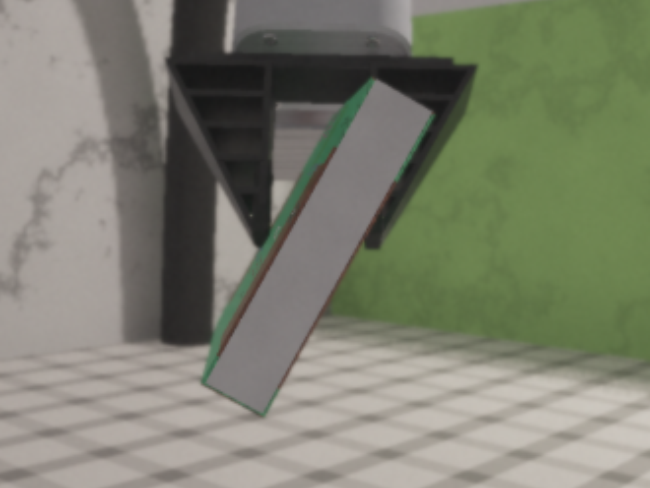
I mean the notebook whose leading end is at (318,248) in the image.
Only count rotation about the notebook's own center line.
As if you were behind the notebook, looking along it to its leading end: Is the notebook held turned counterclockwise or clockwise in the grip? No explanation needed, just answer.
counterclockwise

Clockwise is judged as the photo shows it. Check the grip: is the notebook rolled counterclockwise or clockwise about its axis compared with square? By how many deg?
clockwise, 28.2°

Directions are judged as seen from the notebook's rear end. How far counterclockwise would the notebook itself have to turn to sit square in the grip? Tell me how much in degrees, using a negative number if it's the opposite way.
-28.2
